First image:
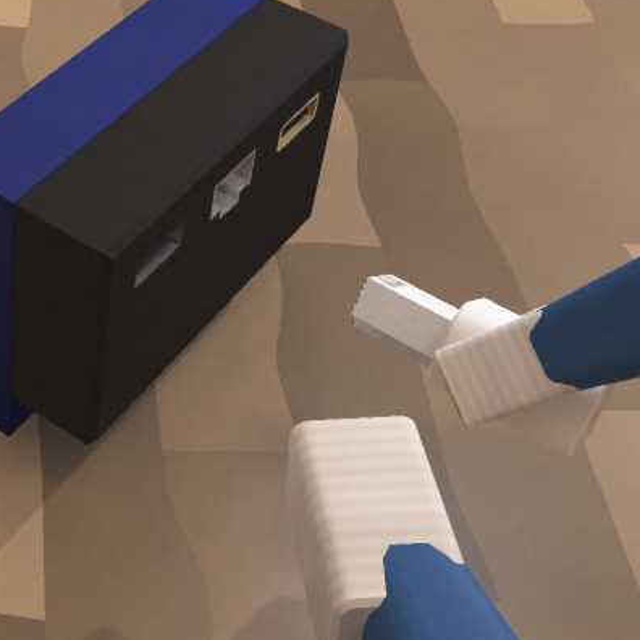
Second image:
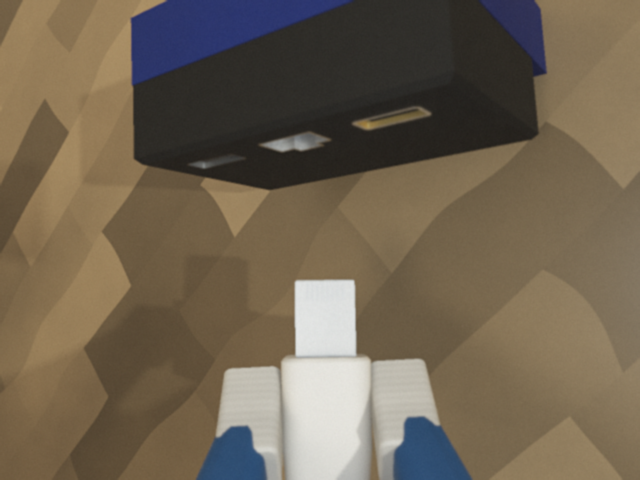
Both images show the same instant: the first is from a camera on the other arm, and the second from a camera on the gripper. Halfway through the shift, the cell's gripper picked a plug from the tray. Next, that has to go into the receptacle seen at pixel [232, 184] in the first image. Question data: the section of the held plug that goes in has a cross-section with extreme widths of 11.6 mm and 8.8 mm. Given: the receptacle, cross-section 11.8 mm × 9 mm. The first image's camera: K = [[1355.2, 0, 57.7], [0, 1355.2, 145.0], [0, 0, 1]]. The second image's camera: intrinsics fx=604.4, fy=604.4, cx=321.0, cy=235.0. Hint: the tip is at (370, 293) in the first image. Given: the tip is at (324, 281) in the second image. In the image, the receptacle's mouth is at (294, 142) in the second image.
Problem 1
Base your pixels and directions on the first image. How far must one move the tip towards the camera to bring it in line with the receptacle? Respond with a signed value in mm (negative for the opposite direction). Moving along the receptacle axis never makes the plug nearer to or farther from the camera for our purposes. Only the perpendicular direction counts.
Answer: 5.6
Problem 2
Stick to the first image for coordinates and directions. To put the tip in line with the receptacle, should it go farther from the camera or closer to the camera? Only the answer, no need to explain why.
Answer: closer
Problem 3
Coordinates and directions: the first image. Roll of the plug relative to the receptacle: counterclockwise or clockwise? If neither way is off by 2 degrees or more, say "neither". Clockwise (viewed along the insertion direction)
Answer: clockwise
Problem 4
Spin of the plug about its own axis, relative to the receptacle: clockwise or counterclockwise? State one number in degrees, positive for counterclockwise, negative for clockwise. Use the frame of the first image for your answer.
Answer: -34.8
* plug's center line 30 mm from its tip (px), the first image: (545, 386)
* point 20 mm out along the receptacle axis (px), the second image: (299, 242)
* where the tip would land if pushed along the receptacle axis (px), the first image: (227, 217)
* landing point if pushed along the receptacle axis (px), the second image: (318, 149)
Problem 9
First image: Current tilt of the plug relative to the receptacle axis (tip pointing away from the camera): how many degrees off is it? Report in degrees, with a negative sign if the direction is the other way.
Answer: 2.0
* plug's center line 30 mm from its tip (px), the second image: (327, 433)
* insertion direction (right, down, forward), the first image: [-0.79, -0.42, 0.45]
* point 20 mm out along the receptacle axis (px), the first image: (338, 238)
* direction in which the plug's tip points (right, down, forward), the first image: [-0.77, -0.42, 0.48]
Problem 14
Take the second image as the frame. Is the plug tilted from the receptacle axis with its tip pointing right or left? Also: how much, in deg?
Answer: right, 2.0 degrees
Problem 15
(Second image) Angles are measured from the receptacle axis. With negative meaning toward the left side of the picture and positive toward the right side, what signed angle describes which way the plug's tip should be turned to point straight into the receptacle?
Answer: -2.0°
